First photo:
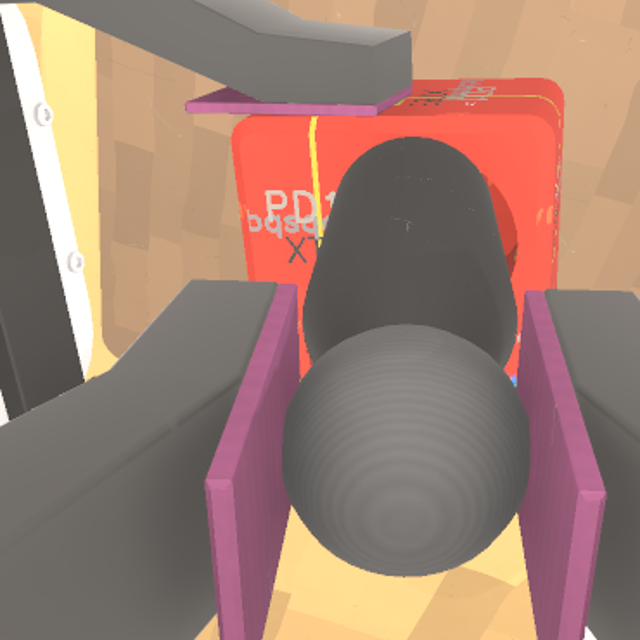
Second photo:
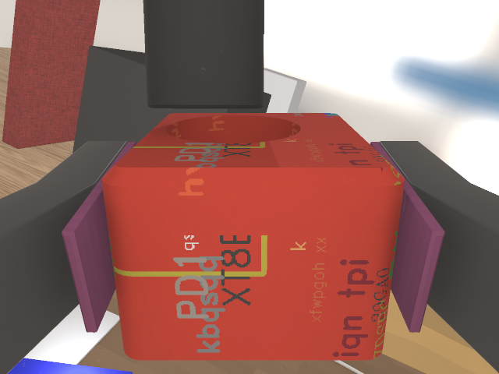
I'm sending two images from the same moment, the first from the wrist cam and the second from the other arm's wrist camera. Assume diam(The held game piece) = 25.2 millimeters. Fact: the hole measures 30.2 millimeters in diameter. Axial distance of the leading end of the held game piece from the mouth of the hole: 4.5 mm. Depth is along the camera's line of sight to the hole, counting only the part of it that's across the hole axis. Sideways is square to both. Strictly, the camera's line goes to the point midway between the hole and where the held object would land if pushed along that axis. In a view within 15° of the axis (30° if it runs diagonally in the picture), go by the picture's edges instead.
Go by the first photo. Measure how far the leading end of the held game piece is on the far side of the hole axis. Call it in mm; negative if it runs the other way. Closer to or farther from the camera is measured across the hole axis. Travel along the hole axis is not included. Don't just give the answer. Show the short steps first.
The first photo: leading end at (412, 217), hole at (425, 244)
The second photo: leading end at (206, 108), hole at (233, 127)
Let g be the gap along the axis, d the offset away from the first photo's camera, and s the offset to the right in the first photo
s ≈ -3.9 mm
In the first photo it looks -2.8 mm out along the axis: 0.36 g + 0.93 d + 0.03 s = -2.8
In the second photo it looks 4.2 mm out along the axis: 0.98 g - 0.11 d + 0.17 s = 4.2
Solving: g = 4.4 mm, d = -4.6 mm
=> -4.6

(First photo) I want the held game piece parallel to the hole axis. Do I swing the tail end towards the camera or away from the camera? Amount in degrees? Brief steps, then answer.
Leading end at (412, 217)
50 mm back along its center line: (408, 353)
If it were straight, that would be at (330, 351)
The difference has a component of 34.3 px towards the camera
At about 7.97 px/mm, that's 34.3 / 7.97 = 4.3 mm
Its tail end leans asin(4.3 / 50) = 5° that way, so its leading end points away from the camera
=> Away, 5°

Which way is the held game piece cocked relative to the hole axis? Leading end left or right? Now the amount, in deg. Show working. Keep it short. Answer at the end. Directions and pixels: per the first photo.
Leading end at (412, 217)
50 mm back along its center line: (408, 353)
If it were straight, that would be at (330, 351)
The difference has a component of 68.9 px right
At about 9.08 px/mm, that's 68.9 / 9.08 = 7.6 mm
Its tail end leans asin(7.6 / 50) = 9° that way, so its leading end points left
=> Left, 9°
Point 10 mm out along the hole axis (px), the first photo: (414, 265)
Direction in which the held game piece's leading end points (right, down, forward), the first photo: [0.03, -0.48, 0.88]
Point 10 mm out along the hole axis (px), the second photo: (233, 81)
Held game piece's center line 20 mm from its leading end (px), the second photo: (204, 12)
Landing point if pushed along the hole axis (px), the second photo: (207, 128)
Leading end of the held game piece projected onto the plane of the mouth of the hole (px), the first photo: (417, 208)
